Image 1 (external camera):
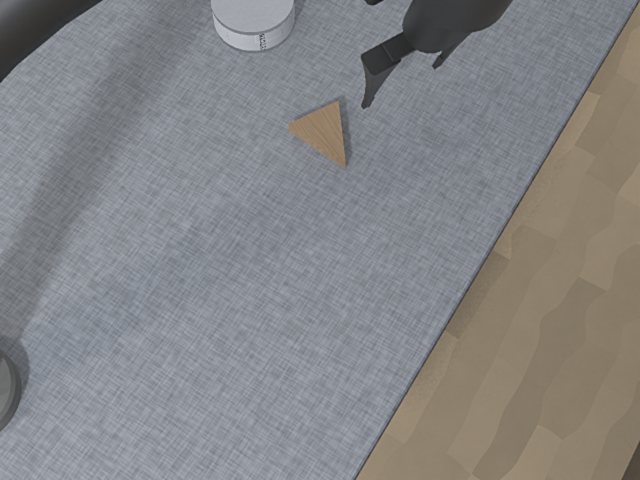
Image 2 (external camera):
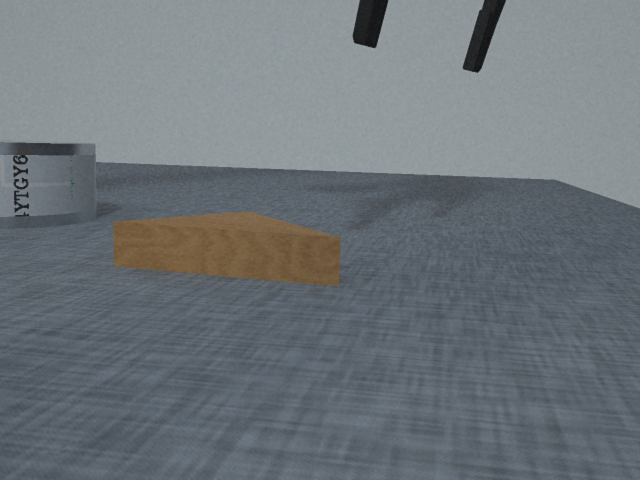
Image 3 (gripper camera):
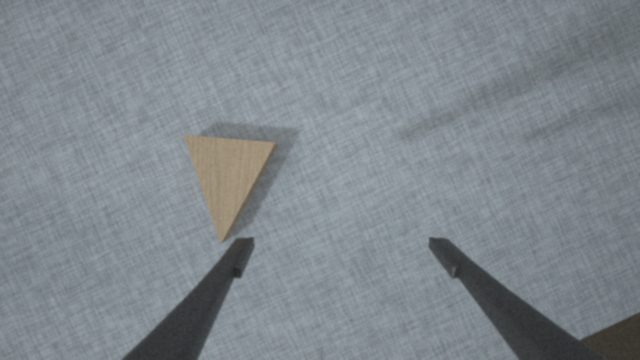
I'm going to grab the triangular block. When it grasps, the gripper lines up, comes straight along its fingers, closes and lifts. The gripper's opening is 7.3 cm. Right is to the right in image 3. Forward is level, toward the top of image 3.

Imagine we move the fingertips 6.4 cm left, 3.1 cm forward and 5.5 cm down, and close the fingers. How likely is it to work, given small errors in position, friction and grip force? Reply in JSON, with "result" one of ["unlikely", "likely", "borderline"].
{"result": "borderline"}
